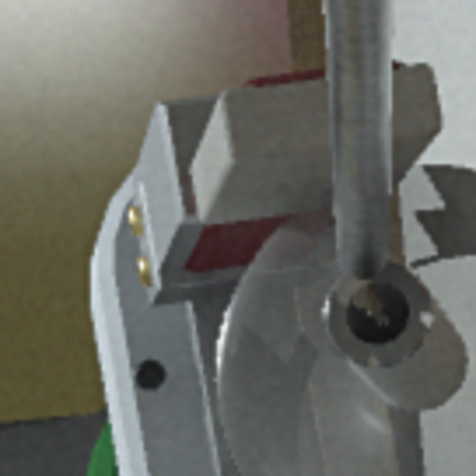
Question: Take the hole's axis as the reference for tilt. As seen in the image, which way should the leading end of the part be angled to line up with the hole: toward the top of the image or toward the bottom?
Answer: top
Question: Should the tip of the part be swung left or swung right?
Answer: It should be swung right.
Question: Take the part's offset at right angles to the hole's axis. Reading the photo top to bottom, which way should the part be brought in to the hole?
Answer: Toward the bottom
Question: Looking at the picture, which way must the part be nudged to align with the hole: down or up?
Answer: Down
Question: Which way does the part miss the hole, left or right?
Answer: left
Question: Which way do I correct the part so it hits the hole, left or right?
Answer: right
